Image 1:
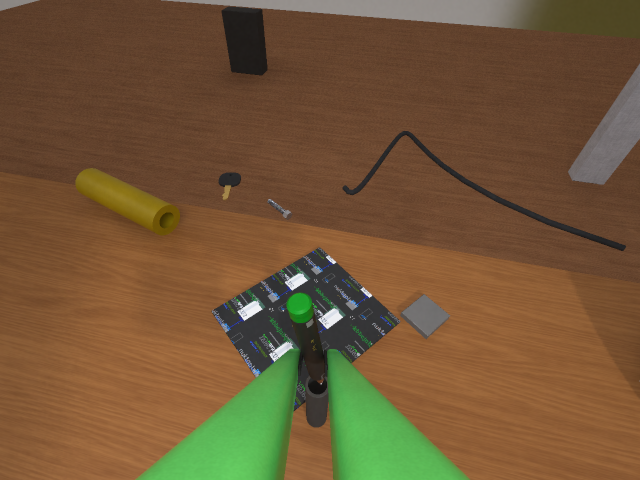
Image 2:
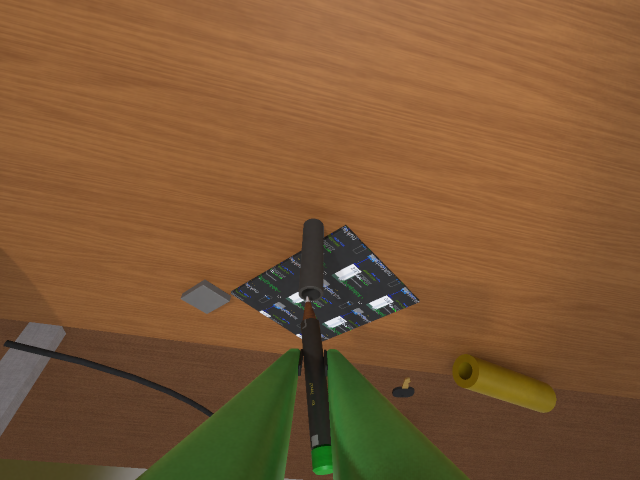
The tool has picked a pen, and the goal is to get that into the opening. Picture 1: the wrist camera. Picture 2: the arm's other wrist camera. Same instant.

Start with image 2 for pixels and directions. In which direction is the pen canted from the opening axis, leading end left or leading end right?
left

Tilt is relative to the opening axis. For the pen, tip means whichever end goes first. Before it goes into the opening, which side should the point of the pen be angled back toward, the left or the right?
It should be angled back toward the right.
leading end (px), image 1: [321, 383]
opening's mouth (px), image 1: [317, 384]
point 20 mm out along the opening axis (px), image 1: [318, 370]
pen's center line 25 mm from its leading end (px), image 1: [316, 365]
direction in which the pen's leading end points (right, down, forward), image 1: [0.11, 0.69, 0.72]
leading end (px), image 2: [307, 296]
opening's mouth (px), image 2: [310, 294]
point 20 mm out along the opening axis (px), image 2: [309, 323]
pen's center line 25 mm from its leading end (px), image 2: [311, 334]
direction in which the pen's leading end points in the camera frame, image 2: [-0.11, -0.68, 0.72]
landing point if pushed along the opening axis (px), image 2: [307, 294]
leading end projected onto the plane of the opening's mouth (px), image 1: [321, 384]
